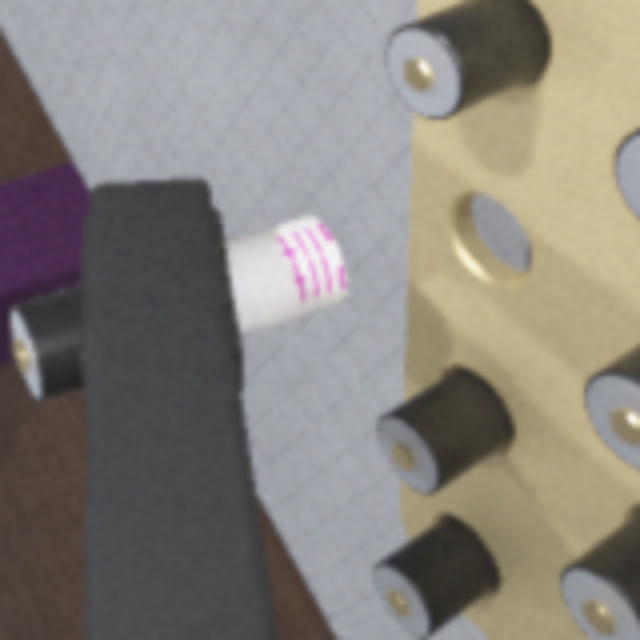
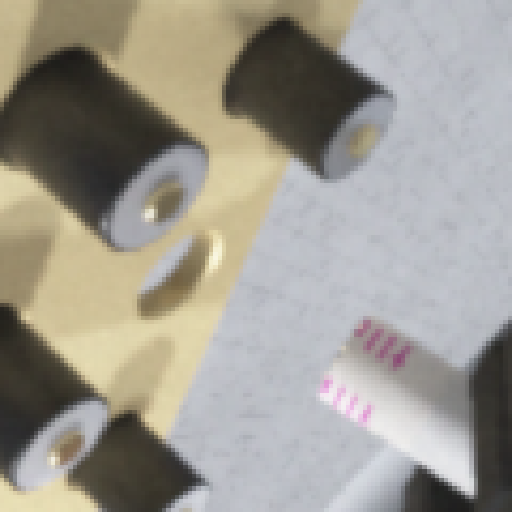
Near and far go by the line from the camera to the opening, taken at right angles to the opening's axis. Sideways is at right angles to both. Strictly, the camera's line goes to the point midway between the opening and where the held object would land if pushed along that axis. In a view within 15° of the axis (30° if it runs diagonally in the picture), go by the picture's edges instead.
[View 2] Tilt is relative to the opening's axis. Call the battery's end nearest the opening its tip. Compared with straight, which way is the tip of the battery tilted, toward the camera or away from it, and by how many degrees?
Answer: Toward the camera, 10°

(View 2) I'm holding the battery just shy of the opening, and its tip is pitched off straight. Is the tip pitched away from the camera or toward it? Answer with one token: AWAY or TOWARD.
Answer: TOWARD

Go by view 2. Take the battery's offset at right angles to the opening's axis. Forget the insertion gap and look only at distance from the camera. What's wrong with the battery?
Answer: Too far from the camera.

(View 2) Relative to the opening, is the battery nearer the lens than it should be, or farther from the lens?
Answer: Farther

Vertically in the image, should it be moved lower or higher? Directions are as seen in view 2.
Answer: Lower

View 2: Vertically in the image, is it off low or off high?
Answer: High

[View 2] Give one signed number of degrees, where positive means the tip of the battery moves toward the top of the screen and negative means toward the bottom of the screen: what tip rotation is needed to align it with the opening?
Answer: 8

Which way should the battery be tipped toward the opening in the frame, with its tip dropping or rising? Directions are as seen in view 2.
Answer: rising

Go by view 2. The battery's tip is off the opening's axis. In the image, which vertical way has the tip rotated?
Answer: Down
